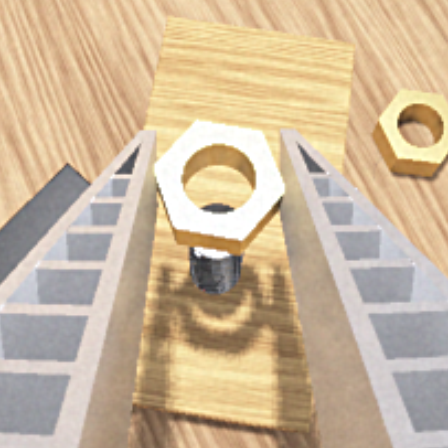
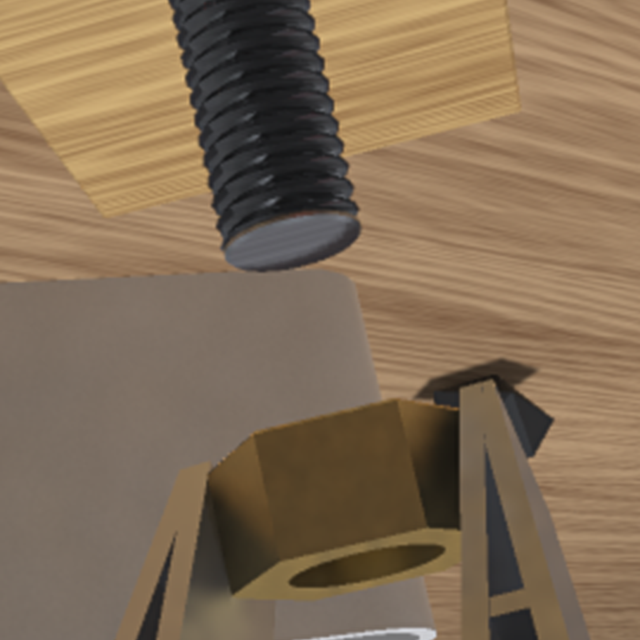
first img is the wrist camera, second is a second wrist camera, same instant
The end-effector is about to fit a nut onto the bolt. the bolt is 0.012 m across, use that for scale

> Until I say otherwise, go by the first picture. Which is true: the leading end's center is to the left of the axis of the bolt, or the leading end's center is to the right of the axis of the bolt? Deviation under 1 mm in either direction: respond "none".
none

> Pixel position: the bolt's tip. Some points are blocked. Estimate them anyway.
x=216, y=230

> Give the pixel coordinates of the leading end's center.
x=218, y=198

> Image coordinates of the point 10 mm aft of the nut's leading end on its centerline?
x=219, y=178

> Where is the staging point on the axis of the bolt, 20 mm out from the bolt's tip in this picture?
x=217, y=196

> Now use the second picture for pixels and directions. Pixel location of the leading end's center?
x=338, y=441

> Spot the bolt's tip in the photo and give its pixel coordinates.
x=294, y=246

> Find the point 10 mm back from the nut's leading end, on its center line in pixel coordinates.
x=366, y=564

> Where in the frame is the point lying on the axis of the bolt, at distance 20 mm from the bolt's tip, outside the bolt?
x=346, y=480

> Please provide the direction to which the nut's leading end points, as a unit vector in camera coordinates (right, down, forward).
[-0.19, -0.93, 0.33]

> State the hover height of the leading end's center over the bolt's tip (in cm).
1.66 cm

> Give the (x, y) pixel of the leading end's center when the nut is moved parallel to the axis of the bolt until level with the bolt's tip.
x=295, y=249

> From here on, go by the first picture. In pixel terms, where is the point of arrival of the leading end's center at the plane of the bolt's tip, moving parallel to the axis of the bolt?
x=217, y=226
